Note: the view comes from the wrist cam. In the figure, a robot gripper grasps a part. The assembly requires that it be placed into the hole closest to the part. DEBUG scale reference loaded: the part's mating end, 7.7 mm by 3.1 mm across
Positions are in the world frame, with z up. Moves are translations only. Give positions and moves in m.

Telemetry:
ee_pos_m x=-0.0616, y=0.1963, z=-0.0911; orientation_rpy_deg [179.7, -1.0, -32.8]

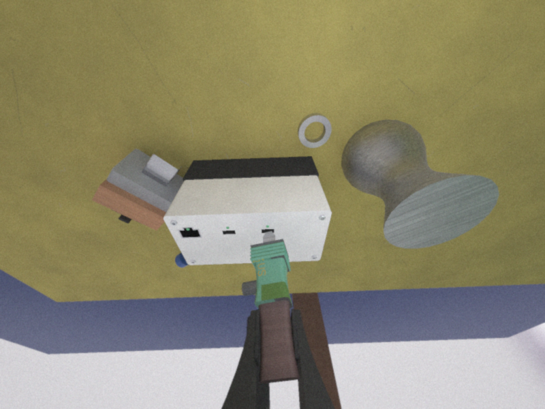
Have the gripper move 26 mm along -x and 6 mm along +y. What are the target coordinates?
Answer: x=-0.0876, y=0.2023, z=-0.0911
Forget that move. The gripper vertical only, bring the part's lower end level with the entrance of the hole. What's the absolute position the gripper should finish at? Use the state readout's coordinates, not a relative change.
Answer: x=-0.0616, y=0.1963, z=-0.0948
